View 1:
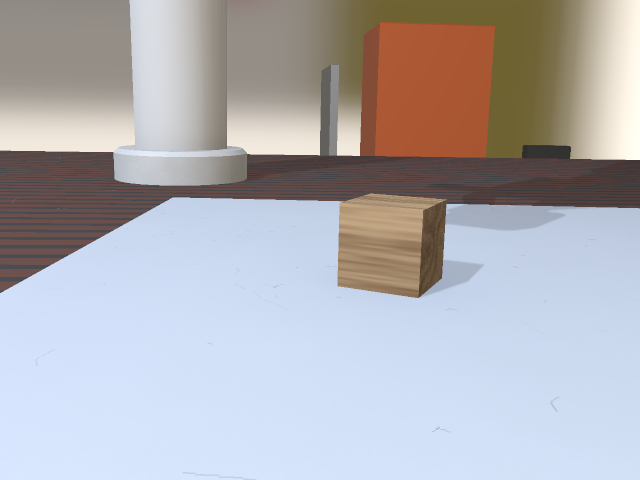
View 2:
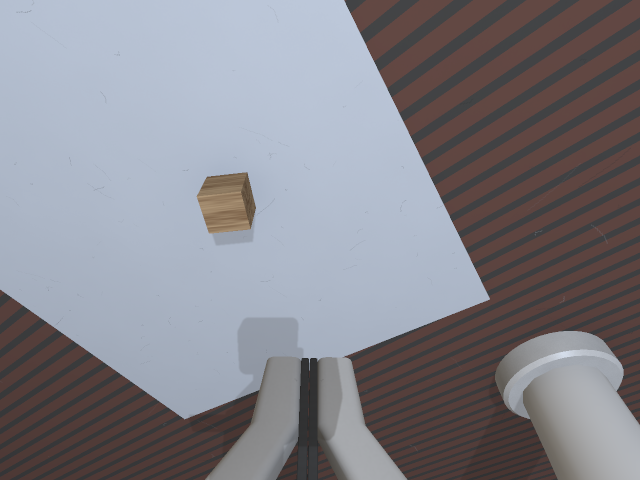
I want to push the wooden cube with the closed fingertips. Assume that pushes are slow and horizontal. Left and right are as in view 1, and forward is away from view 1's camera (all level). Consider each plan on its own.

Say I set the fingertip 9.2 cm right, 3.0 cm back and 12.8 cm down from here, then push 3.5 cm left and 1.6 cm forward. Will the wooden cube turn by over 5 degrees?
No.

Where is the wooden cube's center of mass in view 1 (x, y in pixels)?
(392, 242)

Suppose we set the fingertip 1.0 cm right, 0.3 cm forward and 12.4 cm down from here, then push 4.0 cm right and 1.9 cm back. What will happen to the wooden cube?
It slides, and turns counterclockwise by about 55° (seen from above).

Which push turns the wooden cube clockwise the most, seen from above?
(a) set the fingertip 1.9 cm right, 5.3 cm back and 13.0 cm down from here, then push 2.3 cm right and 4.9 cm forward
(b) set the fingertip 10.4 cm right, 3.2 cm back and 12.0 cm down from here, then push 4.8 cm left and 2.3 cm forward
(a)
